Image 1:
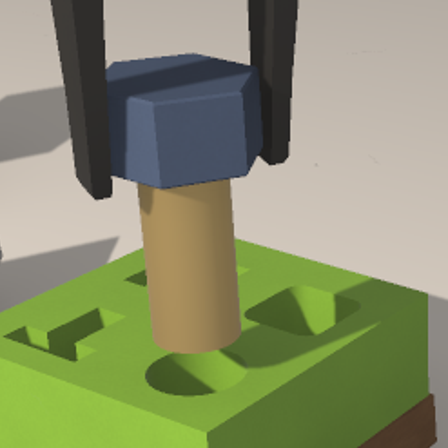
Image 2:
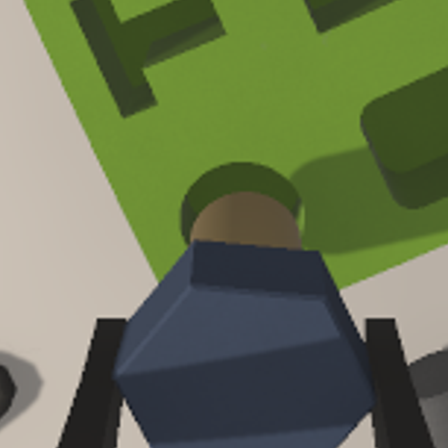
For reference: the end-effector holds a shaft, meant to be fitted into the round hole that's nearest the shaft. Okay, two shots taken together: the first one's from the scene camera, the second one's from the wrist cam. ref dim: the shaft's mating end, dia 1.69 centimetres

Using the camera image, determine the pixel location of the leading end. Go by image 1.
(197, 333)
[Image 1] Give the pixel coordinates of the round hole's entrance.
(196, 371)
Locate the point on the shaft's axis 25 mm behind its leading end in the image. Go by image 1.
(186, 215)
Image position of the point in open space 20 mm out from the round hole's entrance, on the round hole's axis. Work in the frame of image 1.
(188, 280)
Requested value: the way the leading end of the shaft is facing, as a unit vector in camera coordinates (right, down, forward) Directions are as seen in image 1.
[-0.04, 0.90, 0.43]
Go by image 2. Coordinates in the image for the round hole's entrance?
(242, 220)
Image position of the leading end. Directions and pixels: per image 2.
(245, 242)
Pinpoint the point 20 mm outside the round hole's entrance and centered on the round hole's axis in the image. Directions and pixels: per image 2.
(241, 265)
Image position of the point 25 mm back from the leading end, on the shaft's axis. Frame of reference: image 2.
(245, 306)
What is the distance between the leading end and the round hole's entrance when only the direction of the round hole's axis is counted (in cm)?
0.86
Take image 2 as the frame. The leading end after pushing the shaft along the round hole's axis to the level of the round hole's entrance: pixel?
(245, 224)
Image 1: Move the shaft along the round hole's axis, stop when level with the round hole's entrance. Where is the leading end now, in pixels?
(200, 372)
